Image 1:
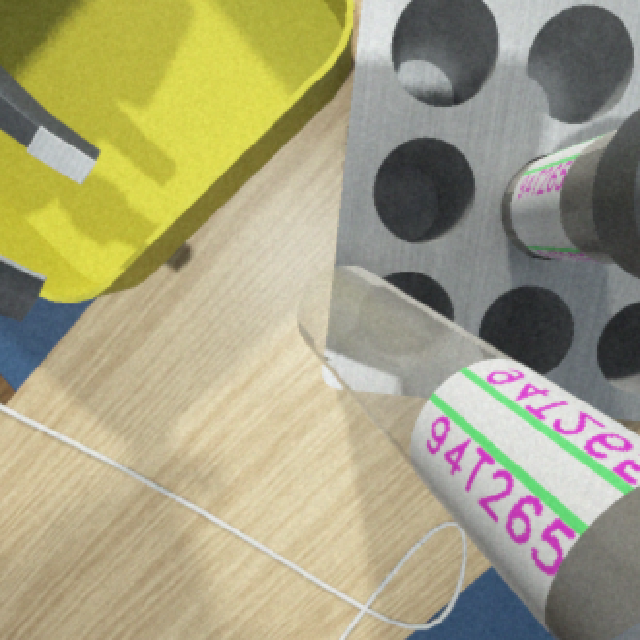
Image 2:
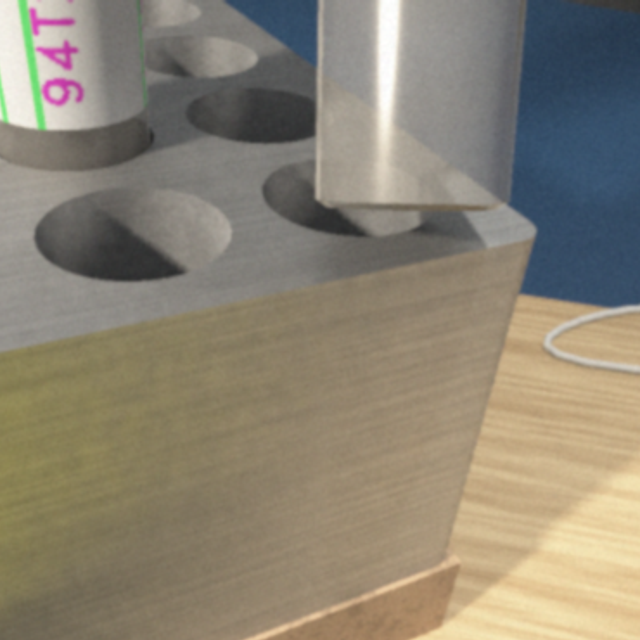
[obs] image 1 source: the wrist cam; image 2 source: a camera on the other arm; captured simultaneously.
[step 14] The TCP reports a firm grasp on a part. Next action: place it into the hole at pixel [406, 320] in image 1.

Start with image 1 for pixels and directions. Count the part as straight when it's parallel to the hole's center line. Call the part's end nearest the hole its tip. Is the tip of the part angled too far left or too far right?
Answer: Too far left

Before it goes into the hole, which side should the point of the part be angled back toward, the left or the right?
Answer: It should be angled back toward the right.
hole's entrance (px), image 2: (348, 194)
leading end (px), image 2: (410, 206)

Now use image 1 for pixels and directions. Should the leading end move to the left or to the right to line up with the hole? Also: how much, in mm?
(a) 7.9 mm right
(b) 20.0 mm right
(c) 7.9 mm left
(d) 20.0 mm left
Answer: b
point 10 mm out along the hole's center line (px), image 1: (410, 325)
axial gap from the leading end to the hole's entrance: 7.4 mm
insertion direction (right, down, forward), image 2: [-0.06, 0.75, 0.66]
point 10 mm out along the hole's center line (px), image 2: (354, 137)
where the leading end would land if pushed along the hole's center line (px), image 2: (403, 250)
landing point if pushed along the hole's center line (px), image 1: (342, 308)
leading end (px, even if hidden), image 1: (342, 312)

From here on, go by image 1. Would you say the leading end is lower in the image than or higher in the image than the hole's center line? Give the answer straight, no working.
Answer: higher

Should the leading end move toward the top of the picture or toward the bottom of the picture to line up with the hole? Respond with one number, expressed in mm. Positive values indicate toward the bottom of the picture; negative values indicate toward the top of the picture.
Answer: 3.6
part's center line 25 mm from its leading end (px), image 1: (377, 342)
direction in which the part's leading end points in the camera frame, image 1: [-0.37, -0.40, 0.84]
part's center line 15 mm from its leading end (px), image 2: (415, 100)

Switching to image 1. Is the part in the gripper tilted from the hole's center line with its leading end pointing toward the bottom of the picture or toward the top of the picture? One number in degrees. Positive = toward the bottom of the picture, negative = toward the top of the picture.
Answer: -11

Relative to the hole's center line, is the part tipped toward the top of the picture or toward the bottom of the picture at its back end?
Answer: down
